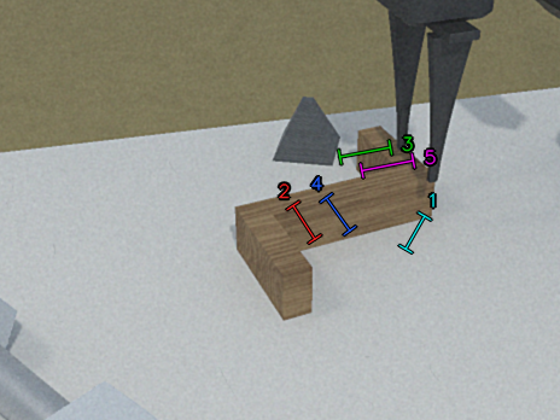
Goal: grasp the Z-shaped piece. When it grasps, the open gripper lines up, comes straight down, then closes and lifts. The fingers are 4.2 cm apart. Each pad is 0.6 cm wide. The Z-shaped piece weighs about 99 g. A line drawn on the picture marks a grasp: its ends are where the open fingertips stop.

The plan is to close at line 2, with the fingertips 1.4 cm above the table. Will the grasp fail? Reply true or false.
false
